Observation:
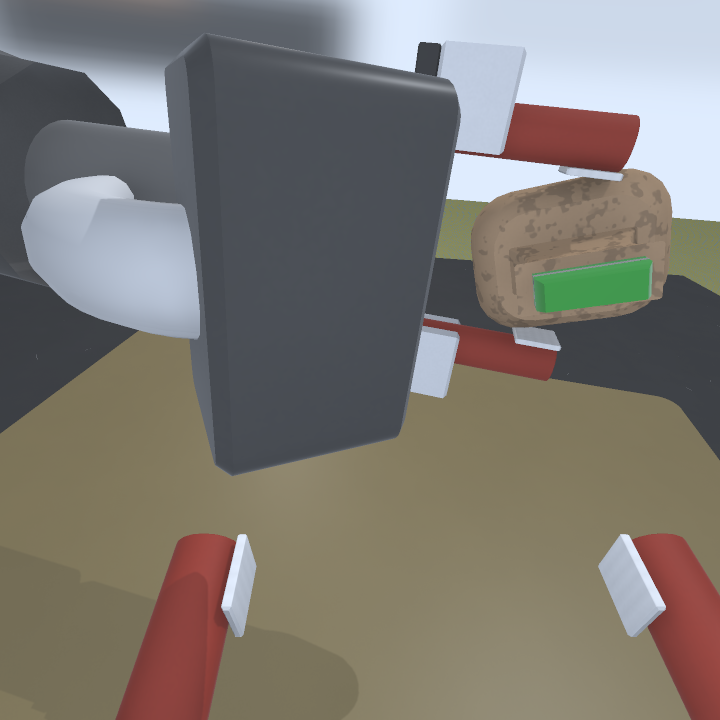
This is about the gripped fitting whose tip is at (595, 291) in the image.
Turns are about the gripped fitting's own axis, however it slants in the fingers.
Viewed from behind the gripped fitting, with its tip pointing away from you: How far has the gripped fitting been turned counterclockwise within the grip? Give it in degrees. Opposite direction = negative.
-19
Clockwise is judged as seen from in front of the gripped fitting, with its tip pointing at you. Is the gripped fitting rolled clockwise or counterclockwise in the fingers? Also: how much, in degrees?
counterclockwise, 19°
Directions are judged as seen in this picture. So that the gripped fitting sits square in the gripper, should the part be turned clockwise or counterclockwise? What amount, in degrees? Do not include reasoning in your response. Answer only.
clockwise, 19°
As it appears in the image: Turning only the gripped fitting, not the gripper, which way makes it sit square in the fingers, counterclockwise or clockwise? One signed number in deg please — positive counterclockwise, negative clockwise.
-19
